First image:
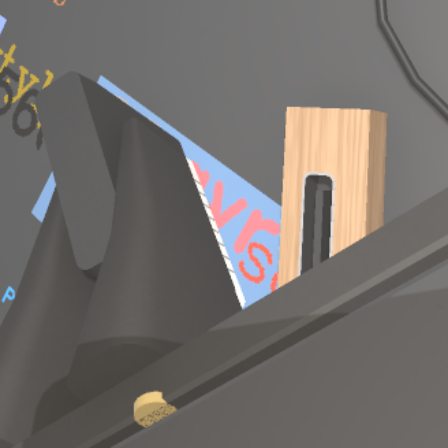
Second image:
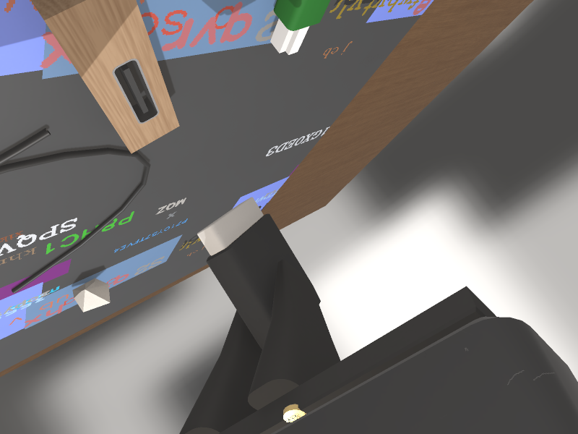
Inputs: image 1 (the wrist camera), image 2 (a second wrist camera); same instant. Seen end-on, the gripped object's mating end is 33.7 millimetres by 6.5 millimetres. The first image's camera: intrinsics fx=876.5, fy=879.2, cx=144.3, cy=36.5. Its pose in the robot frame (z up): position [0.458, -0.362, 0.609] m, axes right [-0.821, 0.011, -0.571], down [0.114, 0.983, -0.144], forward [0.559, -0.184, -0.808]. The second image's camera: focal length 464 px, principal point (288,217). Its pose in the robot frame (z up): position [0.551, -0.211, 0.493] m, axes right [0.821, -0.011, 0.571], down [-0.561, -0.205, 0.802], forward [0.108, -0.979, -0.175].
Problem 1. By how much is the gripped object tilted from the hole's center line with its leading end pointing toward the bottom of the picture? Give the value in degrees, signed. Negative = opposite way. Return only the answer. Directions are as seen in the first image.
16
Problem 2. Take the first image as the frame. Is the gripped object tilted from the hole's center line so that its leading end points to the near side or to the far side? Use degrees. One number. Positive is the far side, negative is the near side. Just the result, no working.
4
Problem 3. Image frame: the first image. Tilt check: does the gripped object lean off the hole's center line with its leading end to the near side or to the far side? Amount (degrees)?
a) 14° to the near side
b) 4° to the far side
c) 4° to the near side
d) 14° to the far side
b
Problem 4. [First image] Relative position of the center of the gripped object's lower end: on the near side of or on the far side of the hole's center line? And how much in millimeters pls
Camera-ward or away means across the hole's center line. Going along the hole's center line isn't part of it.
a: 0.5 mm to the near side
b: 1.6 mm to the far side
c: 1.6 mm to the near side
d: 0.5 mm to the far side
b
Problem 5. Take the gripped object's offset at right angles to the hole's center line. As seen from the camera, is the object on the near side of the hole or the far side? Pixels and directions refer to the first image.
far
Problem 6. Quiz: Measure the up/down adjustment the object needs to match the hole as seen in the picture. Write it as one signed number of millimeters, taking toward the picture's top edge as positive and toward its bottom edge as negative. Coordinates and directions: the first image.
-4.8 mm
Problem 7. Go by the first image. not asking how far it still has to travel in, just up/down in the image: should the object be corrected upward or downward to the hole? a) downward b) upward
a
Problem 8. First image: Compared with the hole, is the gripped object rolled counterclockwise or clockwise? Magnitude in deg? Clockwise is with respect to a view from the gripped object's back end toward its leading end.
35° counterclockwise
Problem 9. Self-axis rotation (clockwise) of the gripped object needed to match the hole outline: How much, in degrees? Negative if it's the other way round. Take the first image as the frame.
35
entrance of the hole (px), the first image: (315,246)
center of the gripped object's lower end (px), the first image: (204,234)
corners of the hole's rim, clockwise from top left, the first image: (305,173), (332,176), (326,322), (298,317)
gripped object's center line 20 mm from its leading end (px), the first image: (153,206)
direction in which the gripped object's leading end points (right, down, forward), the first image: [0.51, 0.43, 0.75]
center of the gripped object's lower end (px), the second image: (227,213)
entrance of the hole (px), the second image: (138,94)
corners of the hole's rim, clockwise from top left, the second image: (112,70), (135,58), (158,114), (140,123)
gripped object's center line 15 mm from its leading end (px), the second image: (251,252)
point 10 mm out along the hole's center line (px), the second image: (154,117)
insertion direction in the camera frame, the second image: [-0.57, -0.80, 0.17]
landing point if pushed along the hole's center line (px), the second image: (148,97)
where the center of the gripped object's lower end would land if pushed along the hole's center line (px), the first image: (307,227)
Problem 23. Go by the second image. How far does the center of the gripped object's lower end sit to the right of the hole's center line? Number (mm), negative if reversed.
2.1
